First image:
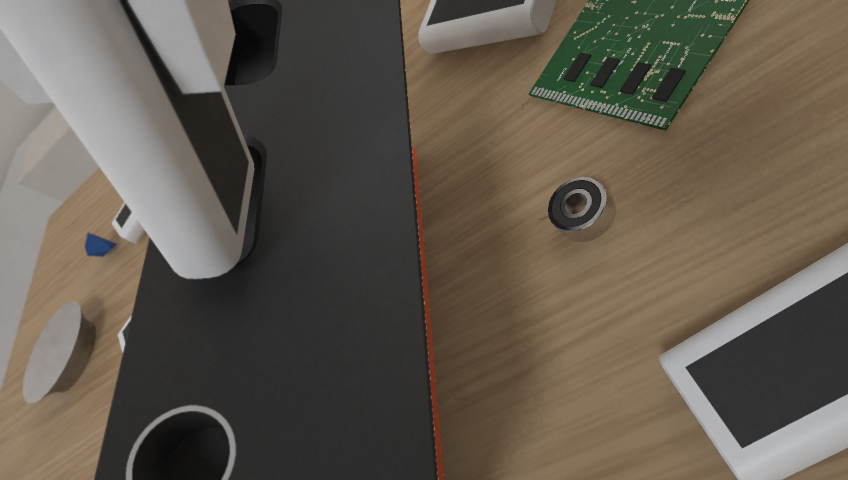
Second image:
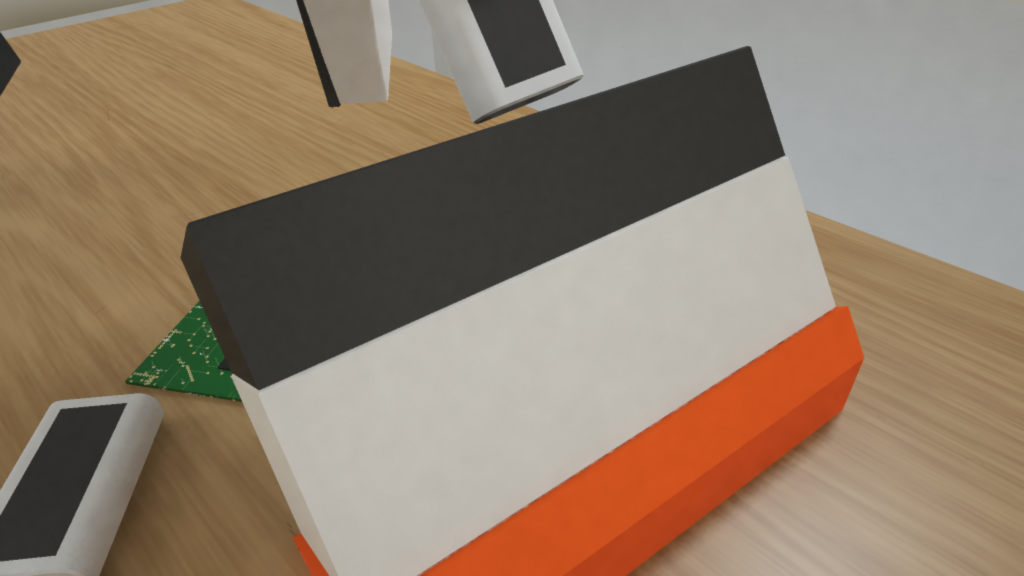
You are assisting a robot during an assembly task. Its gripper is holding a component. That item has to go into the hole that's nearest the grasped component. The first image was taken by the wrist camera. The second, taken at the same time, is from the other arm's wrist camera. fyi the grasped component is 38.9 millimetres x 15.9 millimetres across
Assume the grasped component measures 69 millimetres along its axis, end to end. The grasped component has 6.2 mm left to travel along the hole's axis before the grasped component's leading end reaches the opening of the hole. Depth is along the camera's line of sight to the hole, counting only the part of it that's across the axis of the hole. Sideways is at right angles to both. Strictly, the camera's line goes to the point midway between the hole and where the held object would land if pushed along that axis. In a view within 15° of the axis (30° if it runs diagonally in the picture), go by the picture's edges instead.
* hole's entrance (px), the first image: (221,198)
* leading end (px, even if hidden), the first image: (216,212)
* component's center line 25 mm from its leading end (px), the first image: (176,136)
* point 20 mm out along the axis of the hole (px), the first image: (192,146)
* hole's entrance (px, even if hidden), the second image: (515,126)
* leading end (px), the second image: (530,100)
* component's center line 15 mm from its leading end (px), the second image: (510,53)
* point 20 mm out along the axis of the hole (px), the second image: (491,60)
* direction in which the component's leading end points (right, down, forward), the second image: [0.41, 0.90, 0.15]
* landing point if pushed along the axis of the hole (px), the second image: (537,120)
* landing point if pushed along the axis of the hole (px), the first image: (224,226)
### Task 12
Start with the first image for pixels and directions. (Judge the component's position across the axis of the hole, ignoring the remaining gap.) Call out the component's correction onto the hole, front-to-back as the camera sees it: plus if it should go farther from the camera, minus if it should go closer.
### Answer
+8.9 mm
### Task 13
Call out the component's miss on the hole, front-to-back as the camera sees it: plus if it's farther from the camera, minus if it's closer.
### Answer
-8.9 mm
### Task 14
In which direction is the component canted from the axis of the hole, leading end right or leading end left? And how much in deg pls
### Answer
2 degrees left
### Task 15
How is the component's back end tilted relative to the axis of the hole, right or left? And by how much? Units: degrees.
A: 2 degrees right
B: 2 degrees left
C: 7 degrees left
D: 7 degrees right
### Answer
A
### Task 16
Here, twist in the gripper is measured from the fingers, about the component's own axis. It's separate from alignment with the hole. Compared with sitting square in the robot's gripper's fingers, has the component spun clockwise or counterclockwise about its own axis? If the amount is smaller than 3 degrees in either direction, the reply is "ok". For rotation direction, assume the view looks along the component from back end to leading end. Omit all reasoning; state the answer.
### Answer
ok
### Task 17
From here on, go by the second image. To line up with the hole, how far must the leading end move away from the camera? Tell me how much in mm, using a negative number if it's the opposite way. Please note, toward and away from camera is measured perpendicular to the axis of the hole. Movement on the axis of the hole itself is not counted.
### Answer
-6.6
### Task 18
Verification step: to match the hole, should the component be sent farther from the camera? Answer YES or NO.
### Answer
NO
